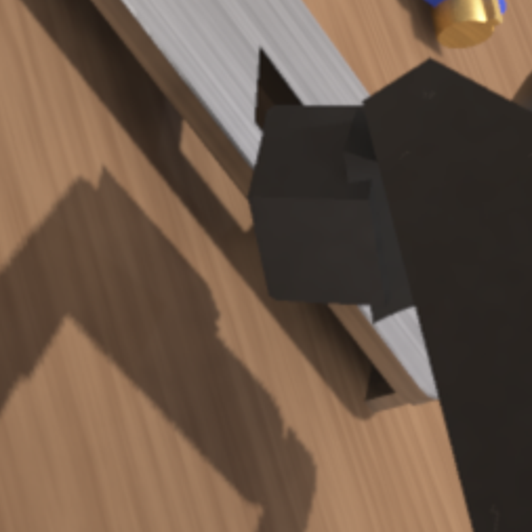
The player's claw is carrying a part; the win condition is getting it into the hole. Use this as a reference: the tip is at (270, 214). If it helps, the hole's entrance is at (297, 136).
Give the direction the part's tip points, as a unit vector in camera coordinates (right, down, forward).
[-0.92, 0.02, 0.40]
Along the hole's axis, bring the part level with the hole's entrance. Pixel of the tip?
(231, 229)
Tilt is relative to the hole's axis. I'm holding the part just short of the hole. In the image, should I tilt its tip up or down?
Down
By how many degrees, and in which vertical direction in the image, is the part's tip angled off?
22° up
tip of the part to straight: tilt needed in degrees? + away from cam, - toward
+12°
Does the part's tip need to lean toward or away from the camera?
It needs to lean away from the camera.
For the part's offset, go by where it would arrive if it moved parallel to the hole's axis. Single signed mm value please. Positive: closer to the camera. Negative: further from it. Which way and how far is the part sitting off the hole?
30
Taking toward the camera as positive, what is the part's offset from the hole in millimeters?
30 mm
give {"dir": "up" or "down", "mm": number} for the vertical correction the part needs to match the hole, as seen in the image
{"dir": "up", "mm": 10}
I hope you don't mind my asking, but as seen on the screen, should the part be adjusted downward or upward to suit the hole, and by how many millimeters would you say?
Upward, 10 mm
